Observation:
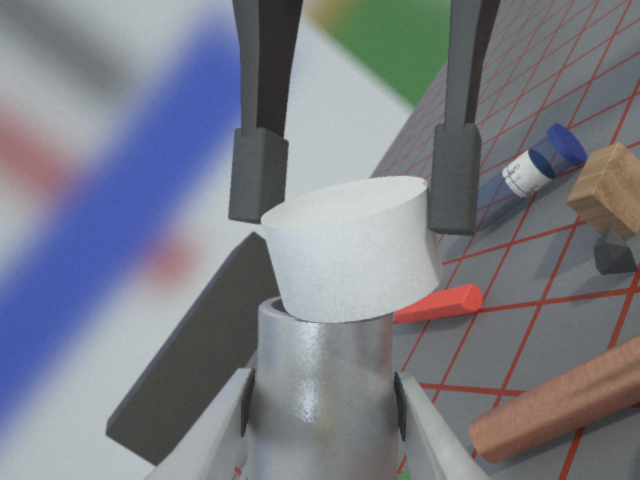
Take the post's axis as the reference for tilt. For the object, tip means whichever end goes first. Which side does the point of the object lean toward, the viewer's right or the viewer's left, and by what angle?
The viewer's right, 14°
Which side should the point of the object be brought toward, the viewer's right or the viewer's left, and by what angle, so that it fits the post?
The viewer's left, 14°
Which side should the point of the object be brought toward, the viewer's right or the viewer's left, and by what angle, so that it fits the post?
The viewer's left, 14°
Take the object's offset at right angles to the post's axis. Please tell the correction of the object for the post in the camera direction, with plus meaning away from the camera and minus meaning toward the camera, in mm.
+6 mm
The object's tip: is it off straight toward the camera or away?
Away, by 13°.
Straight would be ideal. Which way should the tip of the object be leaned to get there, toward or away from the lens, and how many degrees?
Toward the lens, 13°
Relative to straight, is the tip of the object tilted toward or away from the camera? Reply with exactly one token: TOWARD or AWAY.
AWAY
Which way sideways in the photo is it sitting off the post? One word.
right
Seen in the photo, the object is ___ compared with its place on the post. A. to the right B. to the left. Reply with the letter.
A
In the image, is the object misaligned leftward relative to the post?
No
